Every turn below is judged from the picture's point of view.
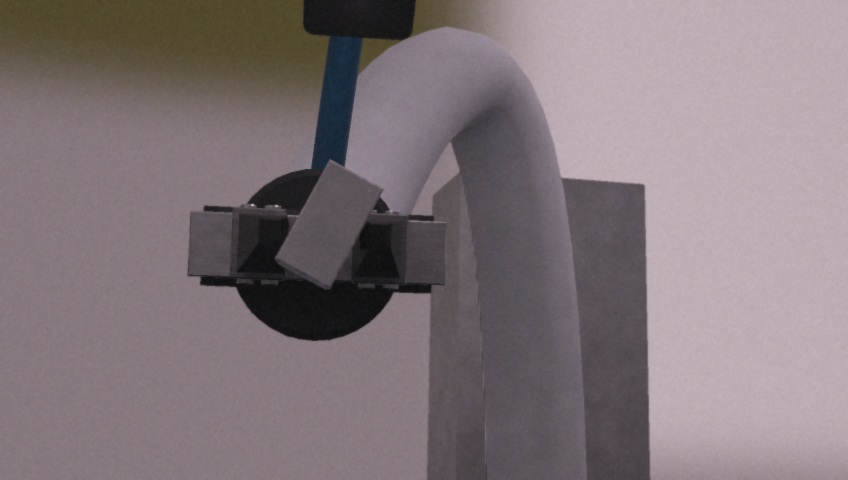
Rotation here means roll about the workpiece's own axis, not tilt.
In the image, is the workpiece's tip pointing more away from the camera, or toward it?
Toward
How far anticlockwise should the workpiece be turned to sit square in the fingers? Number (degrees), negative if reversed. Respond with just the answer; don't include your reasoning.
+26.2
